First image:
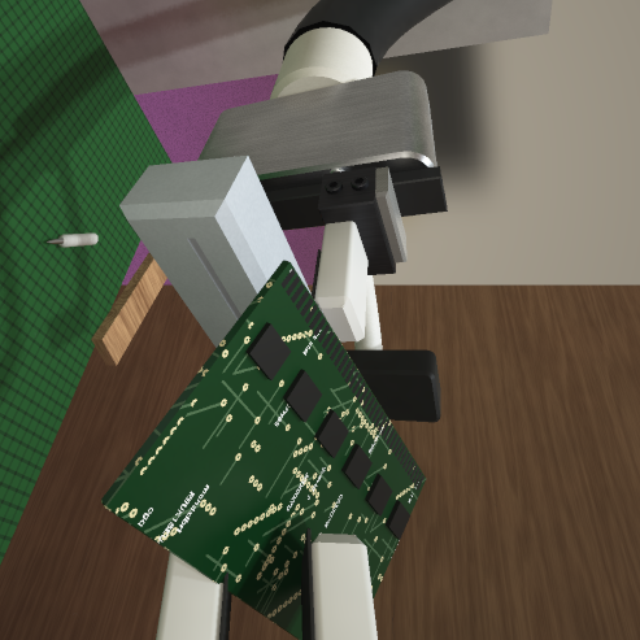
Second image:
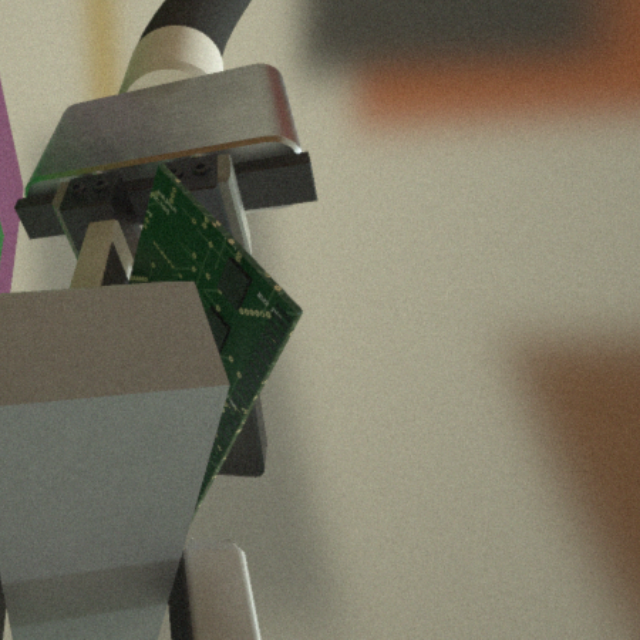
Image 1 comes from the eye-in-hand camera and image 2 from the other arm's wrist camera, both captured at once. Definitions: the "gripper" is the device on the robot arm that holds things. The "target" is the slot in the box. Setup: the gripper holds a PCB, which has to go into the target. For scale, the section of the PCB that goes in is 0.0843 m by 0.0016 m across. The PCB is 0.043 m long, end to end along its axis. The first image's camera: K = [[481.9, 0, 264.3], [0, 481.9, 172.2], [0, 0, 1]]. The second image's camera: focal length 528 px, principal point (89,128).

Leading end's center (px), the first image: (369,389)
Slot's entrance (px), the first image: (260,353)
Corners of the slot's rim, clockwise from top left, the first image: (189,243), (197,243), (310,429), (304,428)
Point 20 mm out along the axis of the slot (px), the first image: (233,432)
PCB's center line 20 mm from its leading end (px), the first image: (320,478)
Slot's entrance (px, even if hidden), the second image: (94,494)
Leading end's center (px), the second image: (230,445)
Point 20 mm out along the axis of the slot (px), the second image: (83,392)
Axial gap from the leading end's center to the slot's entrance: 7.0 mm
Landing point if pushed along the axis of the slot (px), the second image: (242,482)
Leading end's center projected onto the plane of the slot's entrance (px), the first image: (373,360)
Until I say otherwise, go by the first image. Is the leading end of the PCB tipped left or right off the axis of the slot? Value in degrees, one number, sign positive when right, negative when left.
17.8
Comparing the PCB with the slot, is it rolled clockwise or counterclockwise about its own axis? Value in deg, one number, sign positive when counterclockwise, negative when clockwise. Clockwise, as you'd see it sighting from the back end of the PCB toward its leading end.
6.7
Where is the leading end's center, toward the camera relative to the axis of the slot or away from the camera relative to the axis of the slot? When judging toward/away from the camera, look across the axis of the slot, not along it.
Toward
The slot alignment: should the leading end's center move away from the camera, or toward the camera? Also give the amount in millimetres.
13.8 mm away
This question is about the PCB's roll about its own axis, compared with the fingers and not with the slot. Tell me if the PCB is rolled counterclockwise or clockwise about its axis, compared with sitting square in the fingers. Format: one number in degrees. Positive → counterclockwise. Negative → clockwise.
33.4
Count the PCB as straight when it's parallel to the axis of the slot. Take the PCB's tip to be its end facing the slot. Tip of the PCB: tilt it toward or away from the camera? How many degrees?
Away, 11.0°
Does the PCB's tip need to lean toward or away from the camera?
It needs to lean away from the camera.
